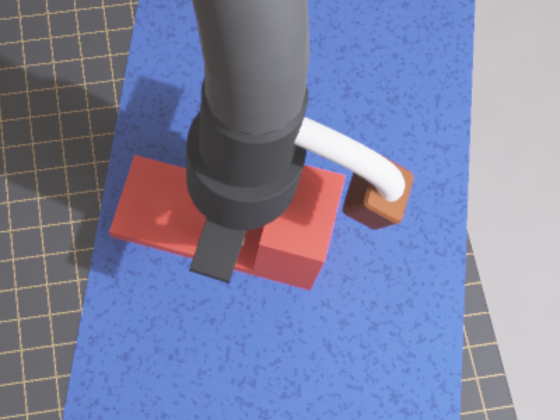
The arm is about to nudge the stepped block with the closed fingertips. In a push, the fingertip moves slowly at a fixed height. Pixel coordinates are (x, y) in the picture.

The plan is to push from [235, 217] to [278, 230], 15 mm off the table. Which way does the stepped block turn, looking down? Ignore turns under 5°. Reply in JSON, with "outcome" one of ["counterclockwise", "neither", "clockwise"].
{"outcome": "neither"}
